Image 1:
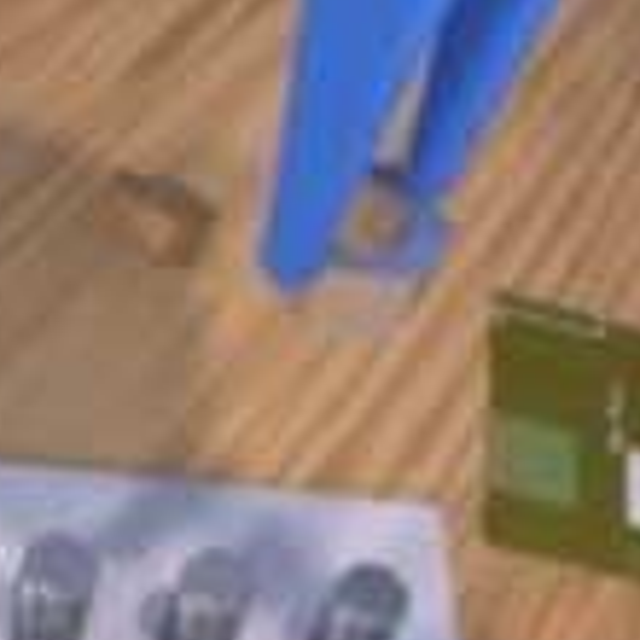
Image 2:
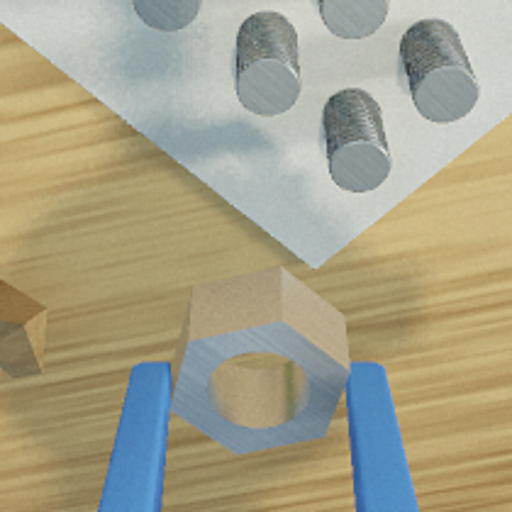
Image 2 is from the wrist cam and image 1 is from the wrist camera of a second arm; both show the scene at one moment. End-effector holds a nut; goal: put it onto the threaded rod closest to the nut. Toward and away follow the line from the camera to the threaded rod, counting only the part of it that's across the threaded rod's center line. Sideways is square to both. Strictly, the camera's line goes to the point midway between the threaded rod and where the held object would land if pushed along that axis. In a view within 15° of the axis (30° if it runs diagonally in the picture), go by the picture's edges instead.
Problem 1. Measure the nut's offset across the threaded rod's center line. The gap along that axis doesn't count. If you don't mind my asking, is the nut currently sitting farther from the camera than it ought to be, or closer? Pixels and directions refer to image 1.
farther
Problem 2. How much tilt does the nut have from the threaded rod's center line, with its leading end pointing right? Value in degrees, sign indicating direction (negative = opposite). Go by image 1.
0
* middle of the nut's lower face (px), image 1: (341, 274)
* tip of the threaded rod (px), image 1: (221, 578)
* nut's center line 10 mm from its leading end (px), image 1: (357, 230)
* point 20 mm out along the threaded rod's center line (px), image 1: (242, 521)
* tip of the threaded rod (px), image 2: (268, 88)
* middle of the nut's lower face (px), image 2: (258, 333)
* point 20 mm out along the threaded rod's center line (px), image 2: (268, 130)
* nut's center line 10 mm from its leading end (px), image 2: (258, 374)
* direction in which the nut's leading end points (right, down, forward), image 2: [0.00, -0.55, 0.84]
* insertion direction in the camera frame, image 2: [0.00, -0.55, 0.84]
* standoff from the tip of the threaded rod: 0.088 m
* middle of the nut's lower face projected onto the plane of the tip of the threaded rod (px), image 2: (258, 88)
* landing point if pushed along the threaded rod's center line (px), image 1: (228, 572)
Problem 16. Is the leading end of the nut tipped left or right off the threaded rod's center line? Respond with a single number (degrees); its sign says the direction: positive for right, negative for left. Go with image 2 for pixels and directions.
0
